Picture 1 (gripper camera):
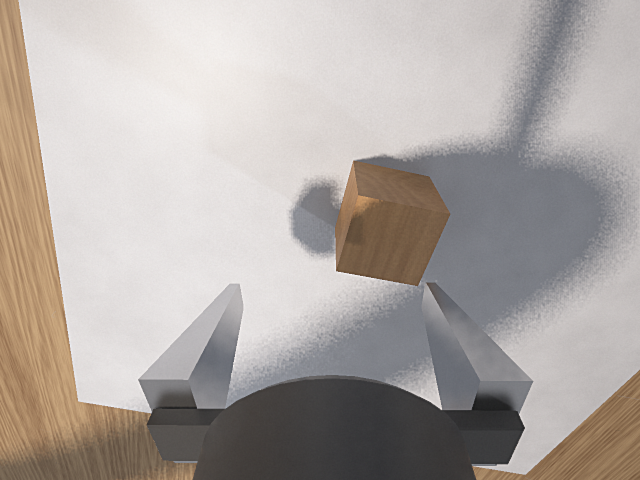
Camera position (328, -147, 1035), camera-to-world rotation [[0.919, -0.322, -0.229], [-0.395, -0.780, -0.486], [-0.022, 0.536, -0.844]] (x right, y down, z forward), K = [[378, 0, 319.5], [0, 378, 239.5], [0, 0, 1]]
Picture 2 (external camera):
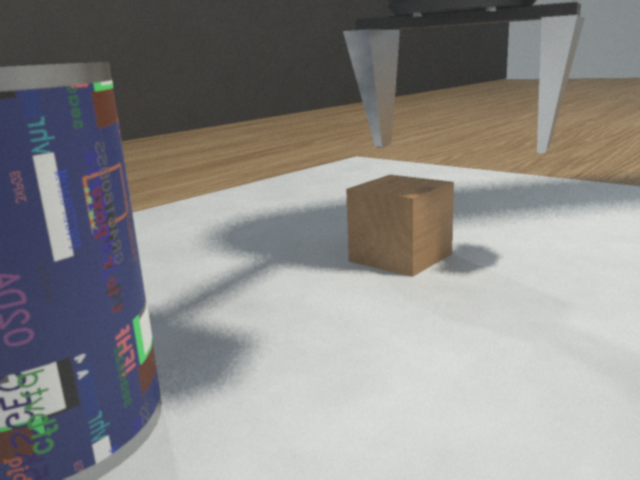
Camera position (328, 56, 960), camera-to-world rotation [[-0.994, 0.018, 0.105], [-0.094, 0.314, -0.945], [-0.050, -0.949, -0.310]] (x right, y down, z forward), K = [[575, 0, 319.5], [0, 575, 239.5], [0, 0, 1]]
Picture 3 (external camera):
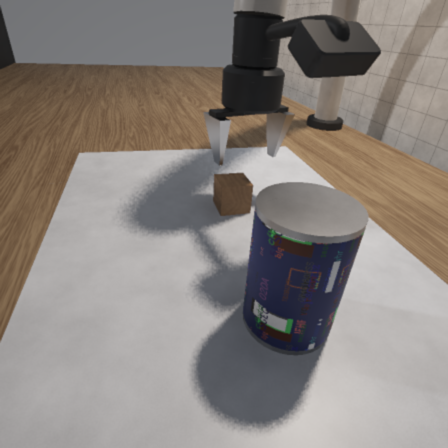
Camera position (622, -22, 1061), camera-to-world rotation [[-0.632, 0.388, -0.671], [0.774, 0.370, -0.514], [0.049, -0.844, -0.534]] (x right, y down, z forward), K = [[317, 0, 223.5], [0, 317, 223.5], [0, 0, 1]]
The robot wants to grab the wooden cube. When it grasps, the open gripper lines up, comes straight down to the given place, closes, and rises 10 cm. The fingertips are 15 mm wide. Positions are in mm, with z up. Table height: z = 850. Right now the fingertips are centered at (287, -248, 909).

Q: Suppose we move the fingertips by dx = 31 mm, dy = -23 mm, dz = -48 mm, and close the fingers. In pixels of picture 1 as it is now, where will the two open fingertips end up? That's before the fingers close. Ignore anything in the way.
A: (327, 251) and (471, 250)

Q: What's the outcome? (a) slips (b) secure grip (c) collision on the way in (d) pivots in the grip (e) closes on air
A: b
